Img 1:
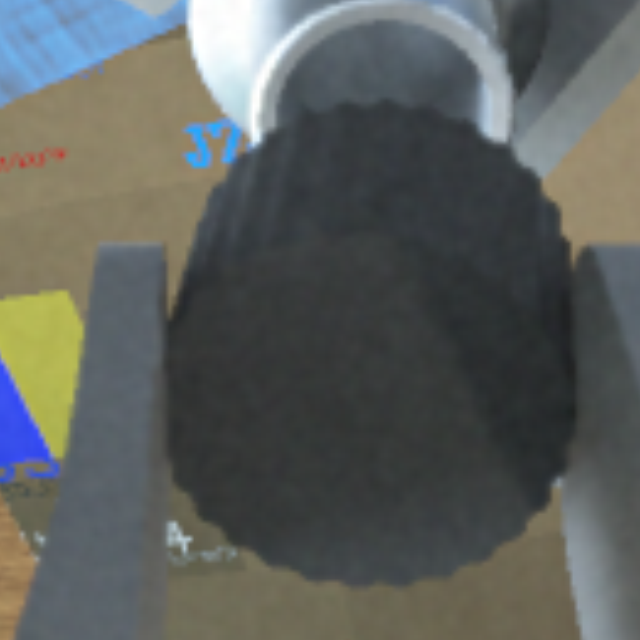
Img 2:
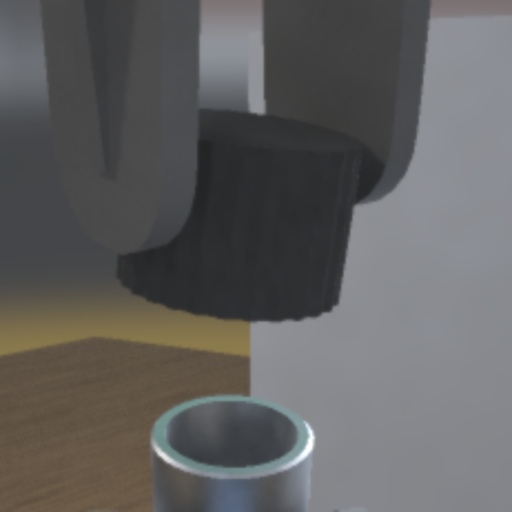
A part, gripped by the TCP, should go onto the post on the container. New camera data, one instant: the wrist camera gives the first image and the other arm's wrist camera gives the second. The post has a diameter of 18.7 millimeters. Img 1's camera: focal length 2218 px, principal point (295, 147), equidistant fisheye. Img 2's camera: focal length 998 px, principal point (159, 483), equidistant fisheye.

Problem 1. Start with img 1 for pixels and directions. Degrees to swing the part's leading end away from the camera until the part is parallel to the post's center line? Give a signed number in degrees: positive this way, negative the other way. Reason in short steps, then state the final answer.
Leading end at (382, 273)
10 mm back along its center line: (371, 353)
If it were straight, that would be at (391, 355)
The difference has a component of 3.2 px closer to the camera
At about 14.1 px/mm, that's 3.2 / 14.1 = 0.2 mm
Its rear end leans asin(0.2 / 10) = 1° that way, so its leading end points farther from the camera
Answer: -1
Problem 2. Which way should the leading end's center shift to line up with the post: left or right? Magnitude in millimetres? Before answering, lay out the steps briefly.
Leading end at (382, 273), post at (384, 120)
Gap along the axis ≈ 17.3 mm
Pushed straight on, it lands at (368, 152)
Its miss has a component of 19.7 px left
Scale that way ≈ 14.14 px/mm
Offset = 19.7 / 14.14 = 1.4 mm
Answer: 1.4 mm right
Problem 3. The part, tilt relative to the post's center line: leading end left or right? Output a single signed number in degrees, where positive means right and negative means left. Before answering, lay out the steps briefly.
Leading end at (382, 273)
10 mm back along its center line: (371, 353)
If it were straight, that would be at (391, 355)
The difference has a component of 20.0 px left
At about 16.63 px/mm, that's 20.0 / 16.63 = 1.2 mm
Its rear end leans asin(1.2 / 10) = 7° that way, so its leading end points right
Answer: 7
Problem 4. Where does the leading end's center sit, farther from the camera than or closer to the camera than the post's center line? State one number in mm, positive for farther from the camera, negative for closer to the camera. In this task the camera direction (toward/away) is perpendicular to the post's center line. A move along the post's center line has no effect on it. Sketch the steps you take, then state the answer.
Img 1: leading end at (382, 273), post at (384, 120)
Img 2: leading end at (228, 282), post at (231, 432)
Let g be the gap along the axis, d the offset away from img 1's camera, and s the offset to the right in img 1
s ≈ -1.4 mm
In img 1 it looks 9.7 mm out along the axis: 0.44 g + 0.9 d + 0.01 s = 9.7
In img 2 it looks 16.3 mm out along the axis: 0.87 g + 0.36 d - 0.35 s = 16.3
Solving: g = 17.2 mm, d = 2.4 mm
Answer: 2.4
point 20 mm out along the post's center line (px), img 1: (402, 258)
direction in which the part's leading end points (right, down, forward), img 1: [0.10, -0.44, 0.89]
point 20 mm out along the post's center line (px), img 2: (234, 268)
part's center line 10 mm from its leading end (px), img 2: (238, 194)
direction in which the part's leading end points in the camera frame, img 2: [-0.09, 0.87, 0.49]
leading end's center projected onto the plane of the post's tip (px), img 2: (226, 420)
